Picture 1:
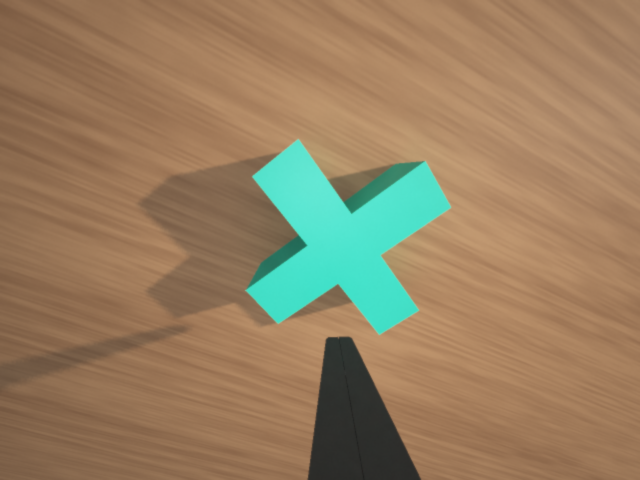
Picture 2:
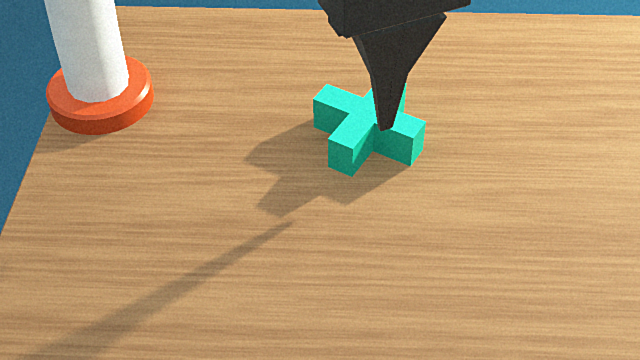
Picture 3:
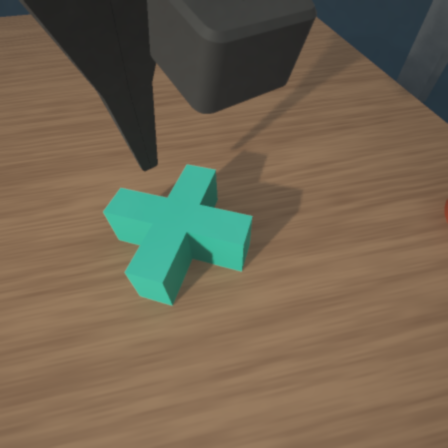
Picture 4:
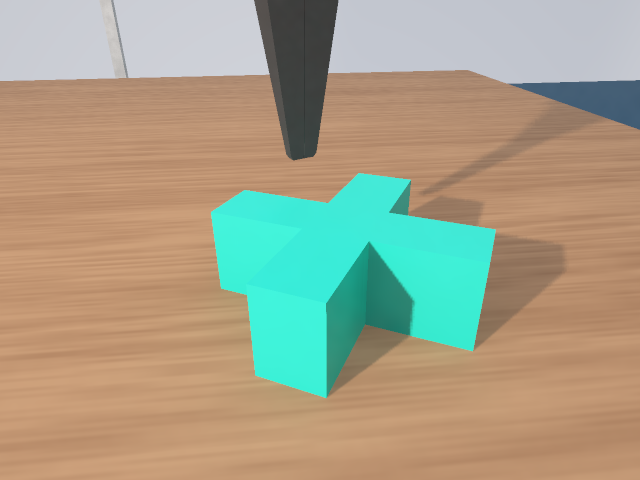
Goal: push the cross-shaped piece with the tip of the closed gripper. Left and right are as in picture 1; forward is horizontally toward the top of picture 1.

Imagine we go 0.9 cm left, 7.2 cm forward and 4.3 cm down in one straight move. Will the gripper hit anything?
Yes
